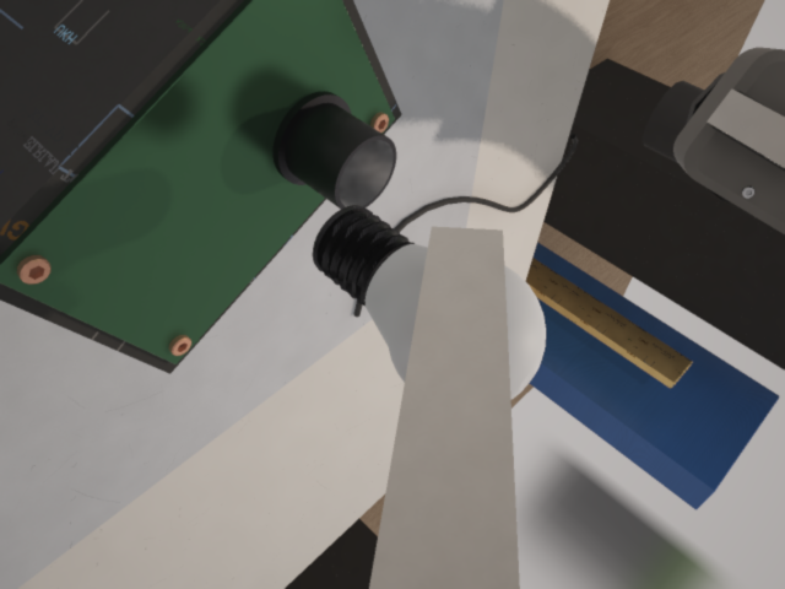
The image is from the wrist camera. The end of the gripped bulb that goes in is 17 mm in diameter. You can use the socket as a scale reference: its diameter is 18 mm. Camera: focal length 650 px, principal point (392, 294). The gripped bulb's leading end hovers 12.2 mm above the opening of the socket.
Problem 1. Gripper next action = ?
Move the gripped bulb 15 mm toward the top of the picture and 13 mm to the far side. Then guide it straight in.

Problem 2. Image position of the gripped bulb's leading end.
(340, 237)

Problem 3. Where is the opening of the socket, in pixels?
(366, 175)

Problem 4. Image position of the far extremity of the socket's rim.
(382, 188)

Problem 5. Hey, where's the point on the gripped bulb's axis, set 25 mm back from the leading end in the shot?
(424, 302)

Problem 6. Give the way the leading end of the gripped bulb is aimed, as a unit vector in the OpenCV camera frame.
[-0.70, -0.55, 0.46]

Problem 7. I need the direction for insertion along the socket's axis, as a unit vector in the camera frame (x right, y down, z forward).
[-0.71, -0.55, 0.44]

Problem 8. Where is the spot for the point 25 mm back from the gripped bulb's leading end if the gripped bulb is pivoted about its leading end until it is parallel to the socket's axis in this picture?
(426, 302)

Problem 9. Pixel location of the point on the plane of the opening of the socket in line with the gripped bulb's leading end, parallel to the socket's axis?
(303, 209)
